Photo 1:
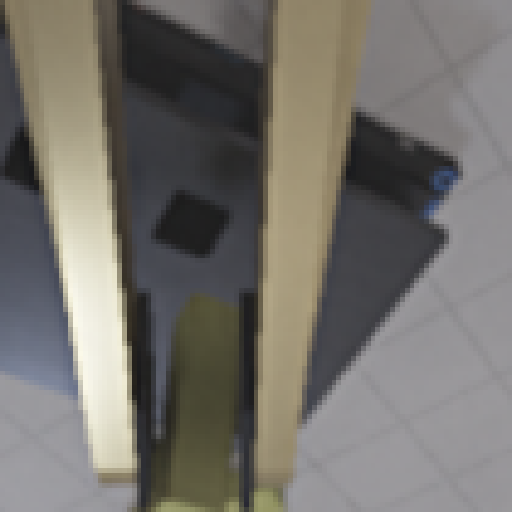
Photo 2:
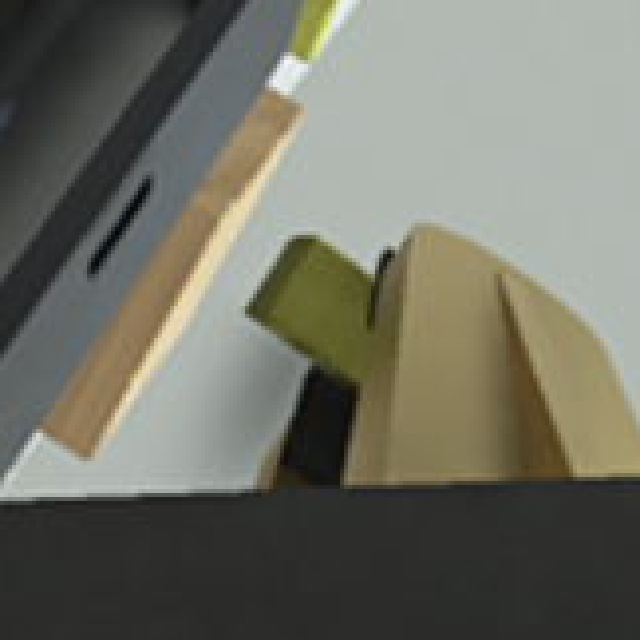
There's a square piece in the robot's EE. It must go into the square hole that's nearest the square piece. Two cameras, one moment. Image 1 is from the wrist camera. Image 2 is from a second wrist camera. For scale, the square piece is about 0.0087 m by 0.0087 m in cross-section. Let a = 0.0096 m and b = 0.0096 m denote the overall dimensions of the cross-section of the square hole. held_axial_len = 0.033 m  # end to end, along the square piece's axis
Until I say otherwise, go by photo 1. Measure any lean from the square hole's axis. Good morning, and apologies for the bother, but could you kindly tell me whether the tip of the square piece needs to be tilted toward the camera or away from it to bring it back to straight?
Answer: Away
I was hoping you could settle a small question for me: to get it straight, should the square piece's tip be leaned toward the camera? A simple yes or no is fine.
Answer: No
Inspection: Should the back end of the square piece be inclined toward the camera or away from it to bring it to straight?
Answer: The back end should be inclined 14° toward the camera.
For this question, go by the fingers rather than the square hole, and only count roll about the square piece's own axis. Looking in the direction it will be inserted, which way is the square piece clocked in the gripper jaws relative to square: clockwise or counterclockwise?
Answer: Clockwise
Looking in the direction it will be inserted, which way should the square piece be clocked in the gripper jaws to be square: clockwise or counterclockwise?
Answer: Counterclockwise
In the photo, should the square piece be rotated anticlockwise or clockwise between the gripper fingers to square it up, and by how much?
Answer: It should be rotated 23° anticlockwise between the fingers.
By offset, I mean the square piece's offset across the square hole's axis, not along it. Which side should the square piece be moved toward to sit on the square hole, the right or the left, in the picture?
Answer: left
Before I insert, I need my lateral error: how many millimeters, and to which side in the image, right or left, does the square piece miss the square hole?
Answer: 2.3 mm, right
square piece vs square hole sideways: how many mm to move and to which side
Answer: 2.3 mm, left
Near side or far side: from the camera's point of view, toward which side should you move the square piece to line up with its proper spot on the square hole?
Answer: Near side
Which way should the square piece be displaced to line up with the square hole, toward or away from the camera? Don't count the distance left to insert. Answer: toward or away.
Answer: toward
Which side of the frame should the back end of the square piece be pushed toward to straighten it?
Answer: Right
